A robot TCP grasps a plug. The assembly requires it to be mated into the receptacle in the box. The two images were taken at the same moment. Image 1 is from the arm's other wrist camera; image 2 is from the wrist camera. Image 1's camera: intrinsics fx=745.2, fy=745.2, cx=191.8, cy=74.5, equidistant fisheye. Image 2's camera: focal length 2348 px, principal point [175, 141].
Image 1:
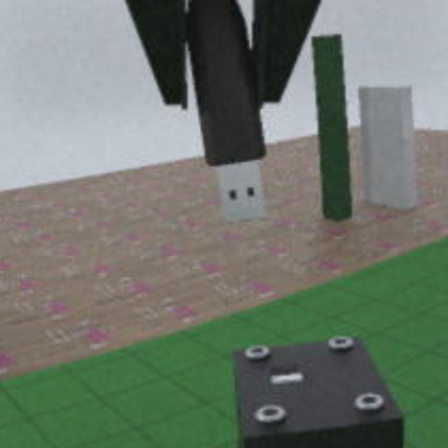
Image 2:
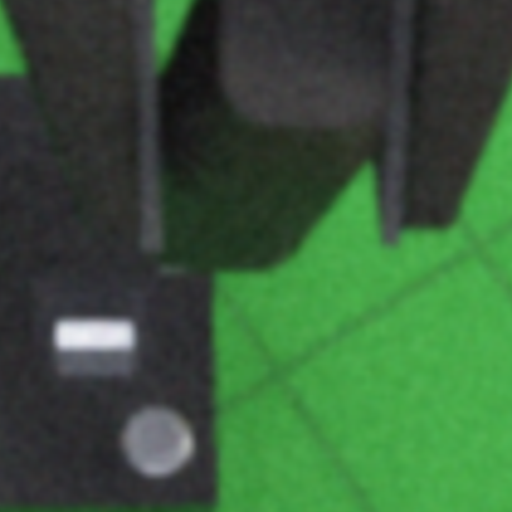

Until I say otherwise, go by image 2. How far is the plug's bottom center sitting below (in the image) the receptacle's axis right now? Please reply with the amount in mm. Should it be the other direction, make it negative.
0.3
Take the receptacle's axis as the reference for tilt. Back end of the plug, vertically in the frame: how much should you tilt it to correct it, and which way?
2°, up
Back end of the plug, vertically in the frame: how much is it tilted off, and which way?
2°, down
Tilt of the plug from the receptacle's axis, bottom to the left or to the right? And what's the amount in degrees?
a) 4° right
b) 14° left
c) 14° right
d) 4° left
d
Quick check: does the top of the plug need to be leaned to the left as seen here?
Yes.
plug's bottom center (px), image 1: [244, 217]
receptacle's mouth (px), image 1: [286, 374]
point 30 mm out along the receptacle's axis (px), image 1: [279, 241]
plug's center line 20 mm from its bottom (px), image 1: [229, 119]
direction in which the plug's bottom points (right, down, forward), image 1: [0.16, 0.99, 0.01]
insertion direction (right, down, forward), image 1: [0.08, 1.00, 0.05]
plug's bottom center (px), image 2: [194, 226]
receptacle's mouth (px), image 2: [95, 333]
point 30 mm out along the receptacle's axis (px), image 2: [105, 241]
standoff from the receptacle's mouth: 35.5 mm
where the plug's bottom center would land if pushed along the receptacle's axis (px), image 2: [168, 336]
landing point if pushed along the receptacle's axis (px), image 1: [255, 376]
